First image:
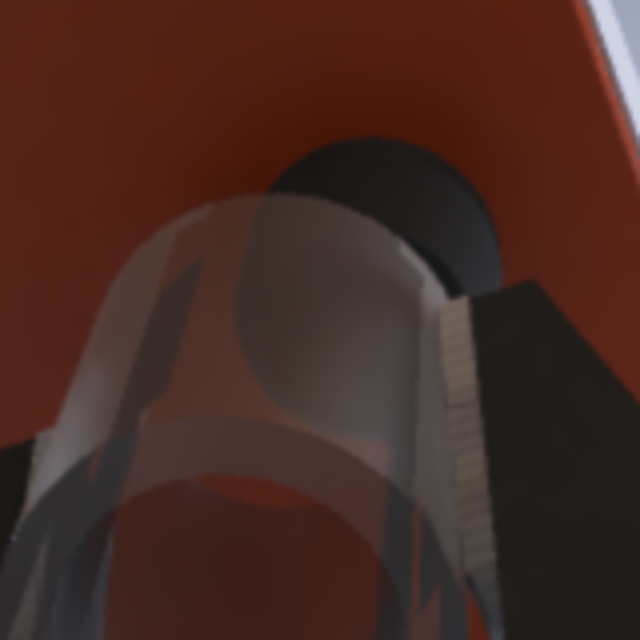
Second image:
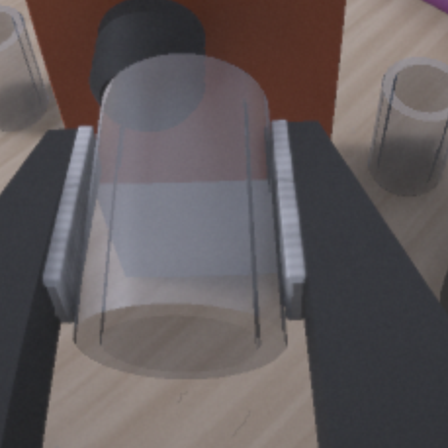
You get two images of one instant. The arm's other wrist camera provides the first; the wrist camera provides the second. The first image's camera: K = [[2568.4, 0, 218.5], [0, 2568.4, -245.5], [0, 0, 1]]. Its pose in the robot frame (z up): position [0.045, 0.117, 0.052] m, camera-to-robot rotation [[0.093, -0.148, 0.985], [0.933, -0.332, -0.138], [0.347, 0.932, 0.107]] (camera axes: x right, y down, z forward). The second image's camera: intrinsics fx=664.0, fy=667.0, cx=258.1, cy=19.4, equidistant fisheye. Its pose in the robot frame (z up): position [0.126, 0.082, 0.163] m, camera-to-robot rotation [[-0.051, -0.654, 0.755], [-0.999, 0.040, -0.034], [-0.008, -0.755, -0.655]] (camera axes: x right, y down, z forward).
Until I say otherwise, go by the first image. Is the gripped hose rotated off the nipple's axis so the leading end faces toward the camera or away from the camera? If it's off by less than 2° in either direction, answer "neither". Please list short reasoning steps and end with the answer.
Leading end at (278, 373)
20 mm back along its center line: (248, 533)
If it were straight, that would be at (248, 533)
The difference has a component of 0.0 px toward the camera
At about 19.52 px/mm, that's 0.0 / 19.52 = 0.0 mm
Its tail end leans asin(0.0 / 20) = 0° that way
=> neither
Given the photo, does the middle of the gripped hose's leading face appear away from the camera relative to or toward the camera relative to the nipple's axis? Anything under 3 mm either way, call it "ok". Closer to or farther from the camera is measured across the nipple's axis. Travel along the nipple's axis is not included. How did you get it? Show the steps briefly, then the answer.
The first image: leading end at (278, 373), nipple at (366, 331)
The second image: leading end at (185, 112), nipple at (145, 102)
Let g be the gap along the axis, d the offset away from the first image's camera, and s the offset to the right in the first image
s ≈ -4.6 mm
In the first image it looks 2.8 mm out along the axis: 0.36 g + 0.93 d + 0.04 s = 2.8
In the second image it looks 0.8 mm out along the axis: 0.75 g - 0.64 d - 0.19 s = 0.8
Solving: g = 2.0 mm, d = 2.4 mm
=> ok
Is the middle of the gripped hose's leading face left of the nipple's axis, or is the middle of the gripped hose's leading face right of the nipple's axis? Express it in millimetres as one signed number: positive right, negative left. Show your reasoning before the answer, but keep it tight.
Leading end at (278, 373), nipple at (366, 331)
Gap along the axis ≈ 2.0 mm
Pushed straight on, it lands at (280, 359)
Its miss has a component of 81.1 px left
Scale that way ≈ 17.77 px/mm
Offset = 81.1 / 17.77 = 4.6 mm
=> -4.6
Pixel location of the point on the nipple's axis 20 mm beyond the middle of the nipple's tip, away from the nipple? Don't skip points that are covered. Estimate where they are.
(351, 483)
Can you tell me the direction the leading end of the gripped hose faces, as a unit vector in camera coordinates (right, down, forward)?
[0.09, -0.15, 0.98]
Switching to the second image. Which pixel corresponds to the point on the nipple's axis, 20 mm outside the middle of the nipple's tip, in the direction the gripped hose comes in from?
(134, 237)
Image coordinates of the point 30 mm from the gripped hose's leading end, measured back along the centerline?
(180, 338)
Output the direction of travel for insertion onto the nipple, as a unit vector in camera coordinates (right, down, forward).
[-0.05, -0.65, 0.75]
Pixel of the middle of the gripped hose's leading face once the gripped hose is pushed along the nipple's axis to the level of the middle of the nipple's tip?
(185, 100)
